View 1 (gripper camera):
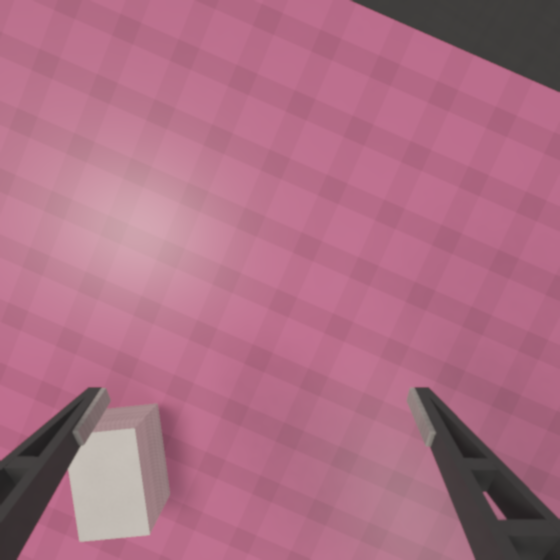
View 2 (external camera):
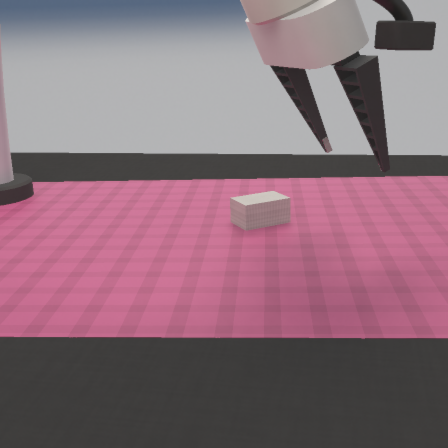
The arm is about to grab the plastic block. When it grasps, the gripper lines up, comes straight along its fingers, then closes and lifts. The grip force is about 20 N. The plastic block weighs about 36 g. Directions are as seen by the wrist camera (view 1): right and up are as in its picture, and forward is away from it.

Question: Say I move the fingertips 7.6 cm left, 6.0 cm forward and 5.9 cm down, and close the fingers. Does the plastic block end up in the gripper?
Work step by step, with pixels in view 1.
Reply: Open fingertips: (20, 470) and (198, 470)
Their height above the table: 1.4 cm
Way in: clear.
The fingers overlap it by 1.3 cm from their tips.
Width at the pads: 3.3 cm
Once gripped, the pads press on it head-on.
Weight: about 36 g
Center of mass: (121, 467)
The pads can hold that.
Answer: Yes

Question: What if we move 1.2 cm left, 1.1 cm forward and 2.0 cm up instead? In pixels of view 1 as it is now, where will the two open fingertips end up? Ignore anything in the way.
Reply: (91, 321) and (357, 319)

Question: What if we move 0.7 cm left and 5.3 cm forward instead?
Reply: (155, 352) and (344, 351)

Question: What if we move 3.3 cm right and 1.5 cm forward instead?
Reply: (230, 378) and (488, 377)

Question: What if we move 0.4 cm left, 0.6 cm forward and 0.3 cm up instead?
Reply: (107, 376) and (386, 375)
